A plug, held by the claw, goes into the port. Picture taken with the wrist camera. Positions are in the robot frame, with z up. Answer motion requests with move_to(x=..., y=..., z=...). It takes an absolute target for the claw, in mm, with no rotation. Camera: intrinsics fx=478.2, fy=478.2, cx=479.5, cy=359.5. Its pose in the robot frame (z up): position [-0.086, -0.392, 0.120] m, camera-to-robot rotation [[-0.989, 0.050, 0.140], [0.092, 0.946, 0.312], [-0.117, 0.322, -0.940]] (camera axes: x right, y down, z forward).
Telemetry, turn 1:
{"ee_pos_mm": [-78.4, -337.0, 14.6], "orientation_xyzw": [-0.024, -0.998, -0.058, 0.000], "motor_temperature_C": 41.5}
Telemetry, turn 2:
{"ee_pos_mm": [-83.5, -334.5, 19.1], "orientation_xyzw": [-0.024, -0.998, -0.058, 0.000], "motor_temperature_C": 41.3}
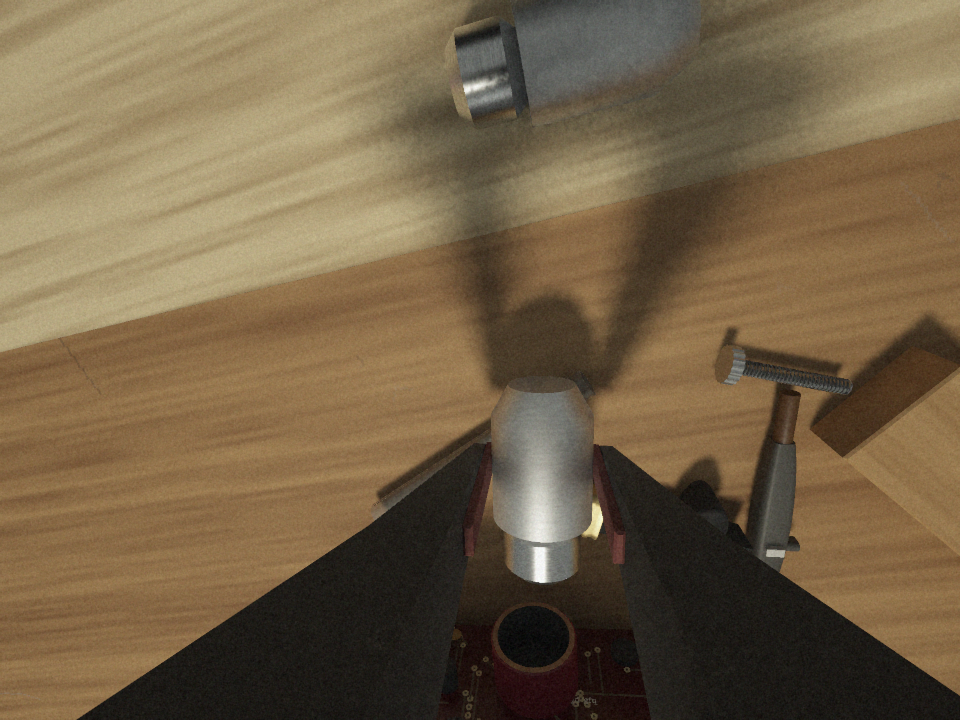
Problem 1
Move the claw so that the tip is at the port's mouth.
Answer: move_to(x=-79.9, y=-309.0, z=15.3)
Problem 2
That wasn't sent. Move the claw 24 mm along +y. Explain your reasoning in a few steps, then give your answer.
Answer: Now at [-83.5, -334.5, 19.1]
Move by [0.0, 24.0, 0.0]
x: -83.5 + 0.0 = -83.5
y: -334.5 + 24.0 = -310.5
z: 19.1 + 0.0 = 19.1
So: move_to(x=-83.5, y=-310.5, z=19.1)
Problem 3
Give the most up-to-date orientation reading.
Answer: [-0.024, -0.998, -0.058, 0.000]
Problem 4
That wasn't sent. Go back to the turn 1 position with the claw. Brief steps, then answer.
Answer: Now at [-83.5, -334.5, 19.1]
Move by [5.1, -2.5, -4.5]
x: -83.5 + 5.1 = -78.4
y: -334.5 - 2.5 = -337.0
z: 19.1 - 4.5 = 14.6
So: move_to(x=-78.4, y=-337.0, z=14.6)
